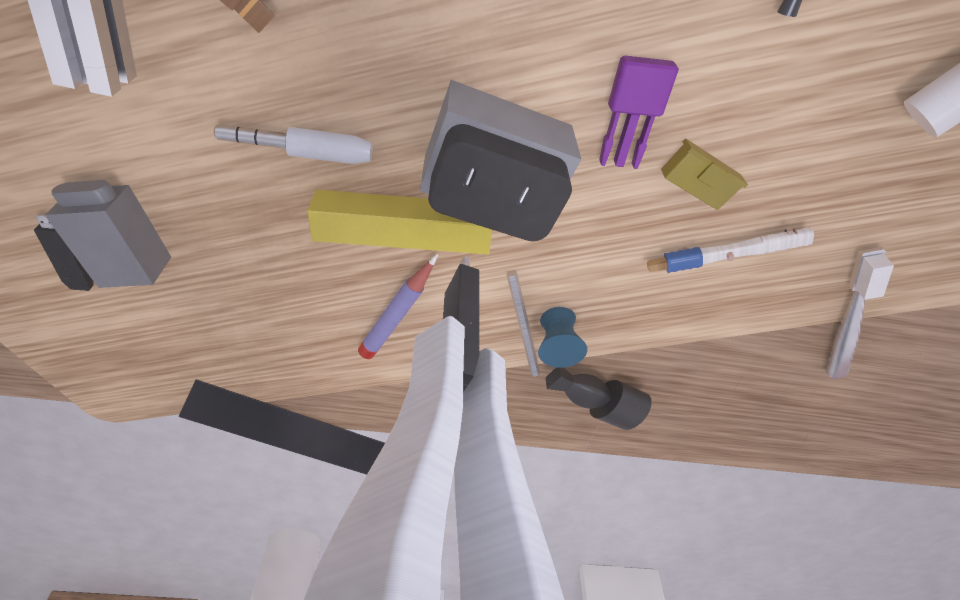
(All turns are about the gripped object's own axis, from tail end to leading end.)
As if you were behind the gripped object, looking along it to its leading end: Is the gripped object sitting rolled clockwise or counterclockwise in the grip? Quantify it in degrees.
27° counterclockwise

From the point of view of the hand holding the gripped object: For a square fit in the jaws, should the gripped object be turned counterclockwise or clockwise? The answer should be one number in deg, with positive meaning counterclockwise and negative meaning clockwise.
-27
